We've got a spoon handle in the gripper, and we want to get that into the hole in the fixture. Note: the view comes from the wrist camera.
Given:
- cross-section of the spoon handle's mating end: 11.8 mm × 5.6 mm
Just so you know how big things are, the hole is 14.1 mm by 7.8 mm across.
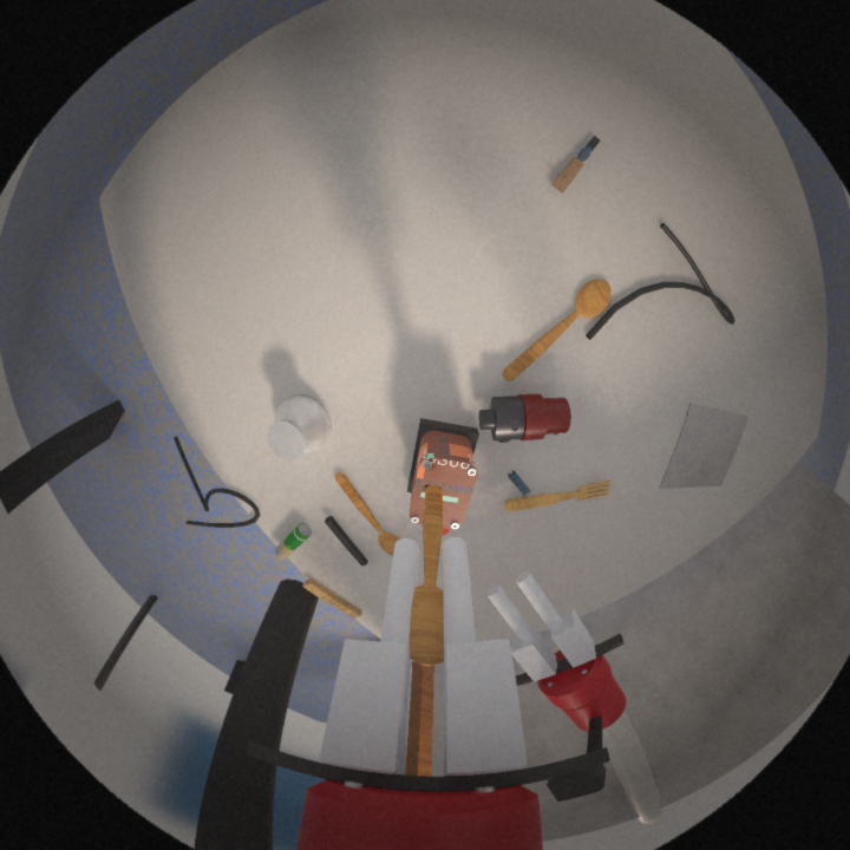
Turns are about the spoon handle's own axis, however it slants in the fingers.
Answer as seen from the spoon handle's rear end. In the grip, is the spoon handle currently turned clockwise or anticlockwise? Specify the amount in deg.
16 deg clockwise
